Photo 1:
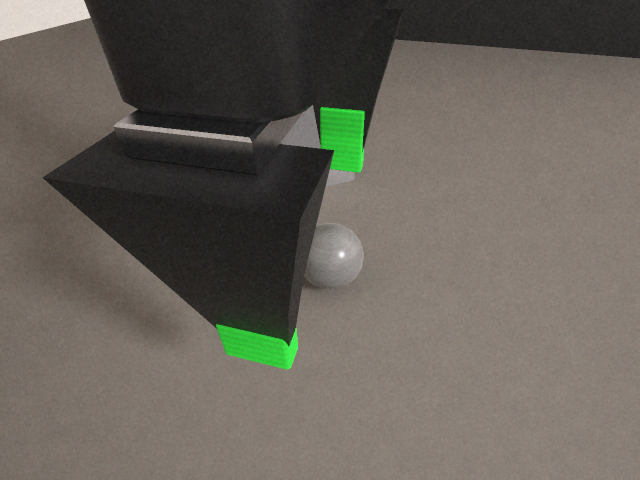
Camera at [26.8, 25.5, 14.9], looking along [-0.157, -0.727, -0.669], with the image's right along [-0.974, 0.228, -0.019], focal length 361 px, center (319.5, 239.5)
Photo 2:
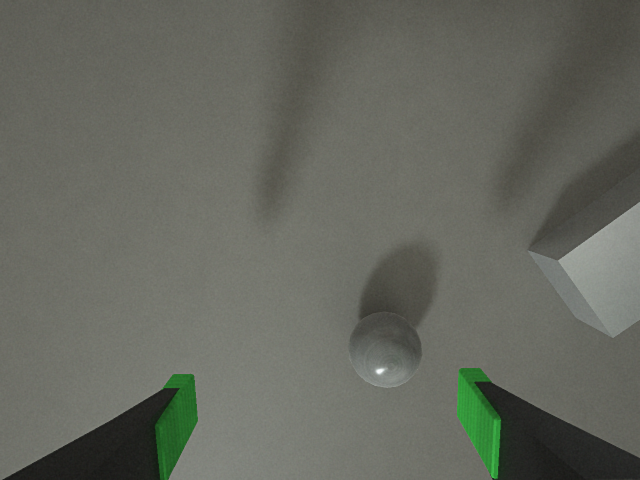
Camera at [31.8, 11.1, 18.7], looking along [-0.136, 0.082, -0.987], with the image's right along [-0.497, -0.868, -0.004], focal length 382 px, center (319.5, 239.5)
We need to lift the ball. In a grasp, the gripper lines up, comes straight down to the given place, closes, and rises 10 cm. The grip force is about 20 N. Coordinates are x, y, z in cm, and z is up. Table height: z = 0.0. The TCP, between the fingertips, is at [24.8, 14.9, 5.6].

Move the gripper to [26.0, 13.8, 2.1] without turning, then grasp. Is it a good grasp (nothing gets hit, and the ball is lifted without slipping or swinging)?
No.
